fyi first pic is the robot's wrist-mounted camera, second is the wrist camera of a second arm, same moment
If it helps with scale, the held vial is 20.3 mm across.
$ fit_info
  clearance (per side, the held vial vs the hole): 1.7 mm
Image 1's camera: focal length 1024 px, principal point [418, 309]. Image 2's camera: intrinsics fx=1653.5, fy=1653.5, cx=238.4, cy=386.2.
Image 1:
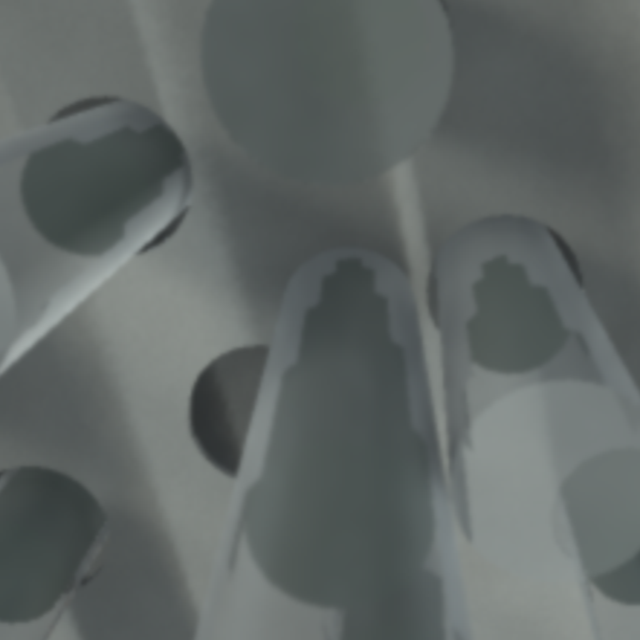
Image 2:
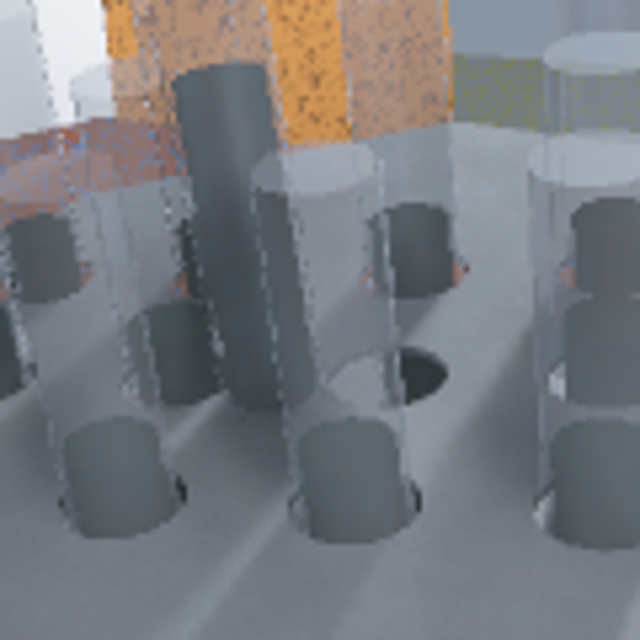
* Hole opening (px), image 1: [262, 416]
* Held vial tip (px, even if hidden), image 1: [349, 310]
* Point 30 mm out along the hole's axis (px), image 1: [228, 506]
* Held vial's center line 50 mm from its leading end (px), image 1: [343, 453]
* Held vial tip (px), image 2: [275, 396]
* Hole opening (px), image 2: [387, 375]
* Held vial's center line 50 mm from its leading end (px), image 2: [232, 158]
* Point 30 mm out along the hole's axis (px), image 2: [373, 239]
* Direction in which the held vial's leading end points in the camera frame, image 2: [0.16, 0.86, 0.48]
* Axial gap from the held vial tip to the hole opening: 1 mm
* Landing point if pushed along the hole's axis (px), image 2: [275, 399]
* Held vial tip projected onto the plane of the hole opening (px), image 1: [349, 309]
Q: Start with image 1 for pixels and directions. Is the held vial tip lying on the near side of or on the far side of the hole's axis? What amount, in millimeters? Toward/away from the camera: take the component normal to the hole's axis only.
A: Near side, 21 mm
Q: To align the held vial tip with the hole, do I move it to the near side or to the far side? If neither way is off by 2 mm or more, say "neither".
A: Far side
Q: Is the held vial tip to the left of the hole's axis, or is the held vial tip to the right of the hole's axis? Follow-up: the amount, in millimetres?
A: Right, 8 mm
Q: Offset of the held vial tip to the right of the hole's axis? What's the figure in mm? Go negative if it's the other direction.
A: 8
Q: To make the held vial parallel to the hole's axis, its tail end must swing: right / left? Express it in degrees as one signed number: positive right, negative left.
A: -3
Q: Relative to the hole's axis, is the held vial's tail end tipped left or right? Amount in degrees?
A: Right, 3 degrees
